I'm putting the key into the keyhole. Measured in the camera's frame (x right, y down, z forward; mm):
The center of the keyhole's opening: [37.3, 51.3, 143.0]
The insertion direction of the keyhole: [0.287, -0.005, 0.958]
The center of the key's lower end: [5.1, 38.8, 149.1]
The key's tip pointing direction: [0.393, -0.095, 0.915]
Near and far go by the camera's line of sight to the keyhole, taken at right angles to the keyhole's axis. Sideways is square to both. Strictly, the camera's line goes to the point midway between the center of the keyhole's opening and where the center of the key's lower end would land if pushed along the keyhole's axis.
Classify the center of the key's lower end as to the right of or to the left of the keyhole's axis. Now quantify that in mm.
34.8 mm left
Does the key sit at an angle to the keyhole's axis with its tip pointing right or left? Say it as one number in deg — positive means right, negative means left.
4
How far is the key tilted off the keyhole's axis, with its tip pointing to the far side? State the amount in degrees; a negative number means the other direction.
-7
